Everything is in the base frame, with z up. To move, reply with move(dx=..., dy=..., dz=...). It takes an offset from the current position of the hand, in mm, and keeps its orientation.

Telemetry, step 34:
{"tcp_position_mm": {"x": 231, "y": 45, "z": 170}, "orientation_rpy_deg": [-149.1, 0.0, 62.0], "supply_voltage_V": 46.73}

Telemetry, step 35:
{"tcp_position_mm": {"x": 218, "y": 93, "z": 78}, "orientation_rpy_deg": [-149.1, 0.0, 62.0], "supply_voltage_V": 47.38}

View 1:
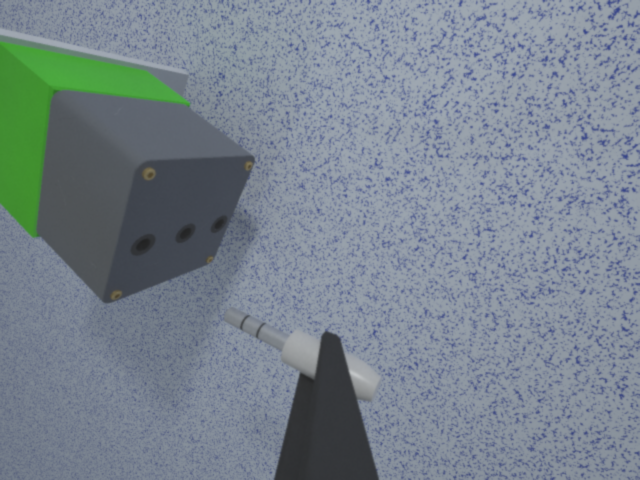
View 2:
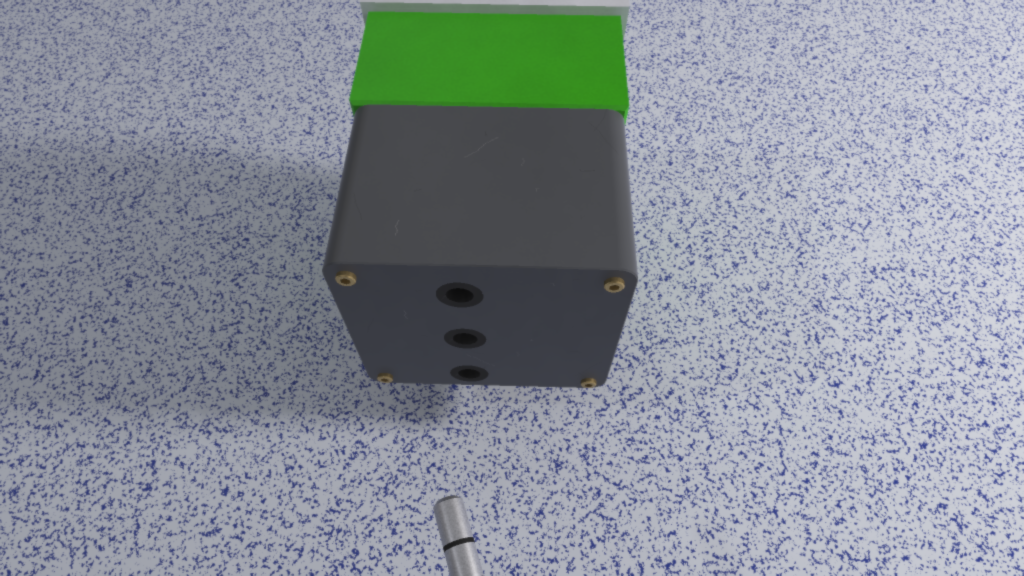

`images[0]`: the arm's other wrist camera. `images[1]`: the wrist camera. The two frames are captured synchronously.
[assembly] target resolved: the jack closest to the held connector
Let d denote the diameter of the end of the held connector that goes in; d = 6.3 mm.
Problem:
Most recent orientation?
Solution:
[-149.1, 0.0, 62.0]
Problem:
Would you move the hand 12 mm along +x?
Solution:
move(dx=12, dy=0, dz=0)
